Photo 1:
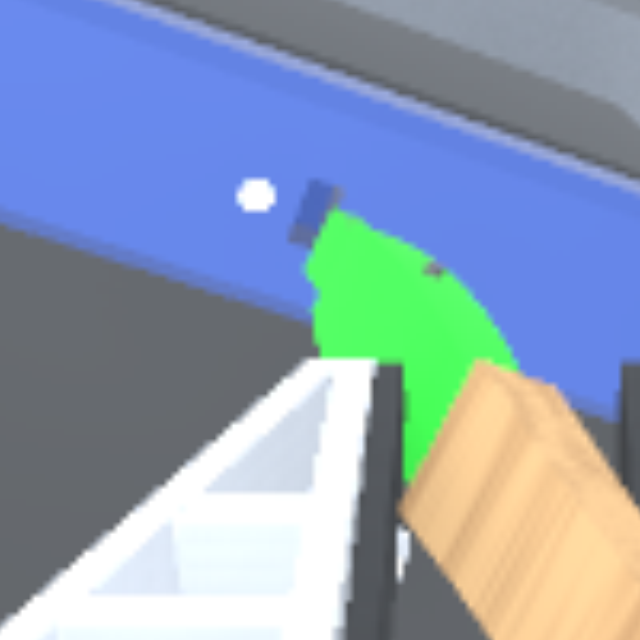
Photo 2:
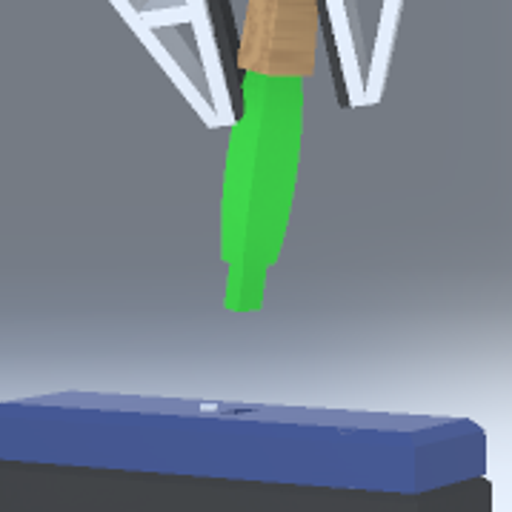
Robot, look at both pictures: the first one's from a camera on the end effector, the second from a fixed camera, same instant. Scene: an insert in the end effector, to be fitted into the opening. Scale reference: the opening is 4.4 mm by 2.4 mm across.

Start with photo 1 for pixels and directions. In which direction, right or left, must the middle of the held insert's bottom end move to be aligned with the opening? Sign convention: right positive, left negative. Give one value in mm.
-0.7
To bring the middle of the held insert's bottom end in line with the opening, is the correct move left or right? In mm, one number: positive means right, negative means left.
-0.7
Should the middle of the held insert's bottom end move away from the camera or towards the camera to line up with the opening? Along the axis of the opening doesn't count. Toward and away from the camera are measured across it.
Away
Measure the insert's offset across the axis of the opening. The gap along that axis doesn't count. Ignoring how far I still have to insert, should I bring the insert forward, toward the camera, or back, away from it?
I should bring it back.
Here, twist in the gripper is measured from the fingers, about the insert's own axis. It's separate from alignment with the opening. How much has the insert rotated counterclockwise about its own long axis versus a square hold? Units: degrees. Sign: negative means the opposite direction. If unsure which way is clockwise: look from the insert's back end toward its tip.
-29
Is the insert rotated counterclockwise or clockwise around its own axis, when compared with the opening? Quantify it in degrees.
Clockwise, 6 degrees
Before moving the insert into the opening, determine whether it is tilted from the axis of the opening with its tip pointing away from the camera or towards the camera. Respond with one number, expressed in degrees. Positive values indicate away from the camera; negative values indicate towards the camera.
-7
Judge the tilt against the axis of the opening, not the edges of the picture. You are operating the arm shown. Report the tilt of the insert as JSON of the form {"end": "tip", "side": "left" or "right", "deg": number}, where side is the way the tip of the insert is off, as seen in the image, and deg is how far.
{"end": "tip", "side": "left", "deg": 10}
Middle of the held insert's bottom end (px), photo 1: x=332, y=243
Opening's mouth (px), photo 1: x=316, y=215
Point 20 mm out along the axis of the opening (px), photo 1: x=333, y=314
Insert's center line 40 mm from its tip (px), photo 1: x=593, y=614
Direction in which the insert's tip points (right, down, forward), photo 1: [-0.33, -0.39, 0.86]
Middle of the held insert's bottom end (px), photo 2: x=242, y=308
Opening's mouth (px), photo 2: x=239, y=411
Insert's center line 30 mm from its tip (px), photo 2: x=280, y=34
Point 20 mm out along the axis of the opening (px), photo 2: x=232, y=228
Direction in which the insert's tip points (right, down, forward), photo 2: [-0.19, 0.93, 0.32]
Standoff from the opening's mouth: 11.2 mm
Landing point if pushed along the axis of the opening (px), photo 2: x=246, y=409
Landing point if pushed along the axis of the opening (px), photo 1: x=323, y=194
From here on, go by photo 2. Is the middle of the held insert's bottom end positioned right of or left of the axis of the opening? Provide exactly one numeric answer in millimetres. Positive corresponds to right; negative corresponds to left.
0.8
